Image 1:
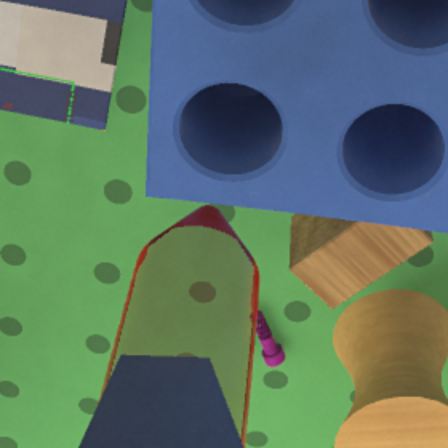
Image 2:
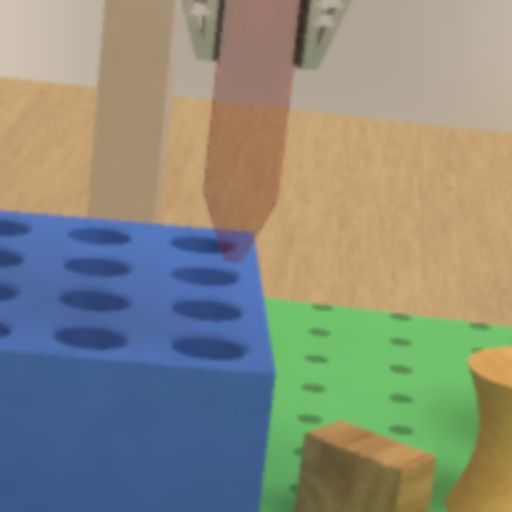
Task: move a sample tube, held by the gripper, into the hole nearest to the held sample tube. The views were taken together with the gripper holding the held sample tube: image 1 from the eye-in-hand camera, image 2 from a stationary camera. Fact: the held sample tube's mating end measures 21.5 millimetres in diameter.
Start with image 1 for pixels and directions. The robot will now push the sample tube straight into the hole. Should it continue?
No. Shift the sample tube 1.5 mm right and 4.1 mm to the near side. Then push it straight in.
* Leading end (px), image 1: (208, 217)
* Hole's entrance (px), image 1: (230, 132)
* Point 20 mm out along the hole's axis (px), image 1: (222, 180)
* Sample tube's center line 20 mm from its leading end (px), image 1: (196, 281)
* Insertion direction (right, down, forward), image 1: [0.12, -0.66, 0.74]
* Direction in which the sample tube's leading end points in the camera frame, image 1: [0.12, -0.66, 0.74]
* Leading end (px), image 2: (233, 259)
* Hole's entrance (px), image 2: (209, 345)
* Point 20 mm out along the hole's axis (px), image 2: (216, 281)
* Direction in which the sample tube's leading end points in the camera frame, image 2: [-0.09, 0.92, 0.39]
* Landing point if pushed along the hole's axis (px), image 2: (223, 348)
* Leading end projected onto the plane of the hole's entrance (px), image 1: (220, 147)
